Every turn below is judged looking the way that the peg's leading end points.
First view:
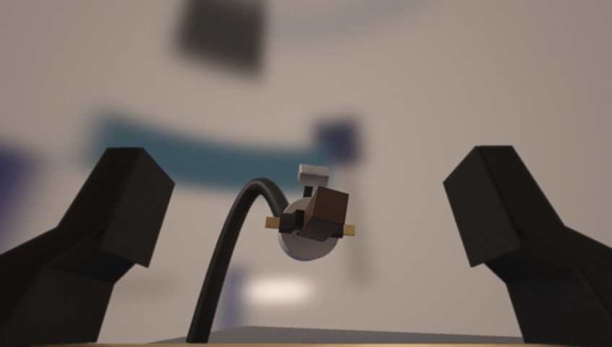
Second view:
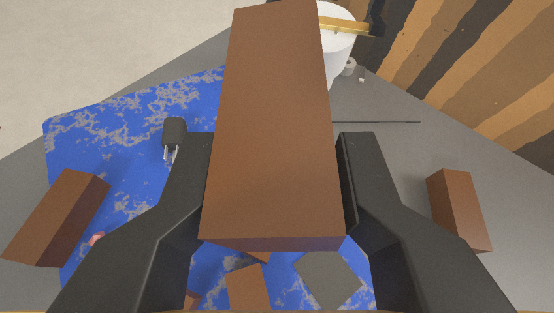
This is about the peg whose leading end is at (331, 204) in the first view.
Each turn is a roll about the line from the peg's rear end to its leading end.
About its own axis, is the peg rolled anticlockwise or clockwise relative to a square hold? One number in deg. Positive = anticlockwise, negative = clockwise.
10
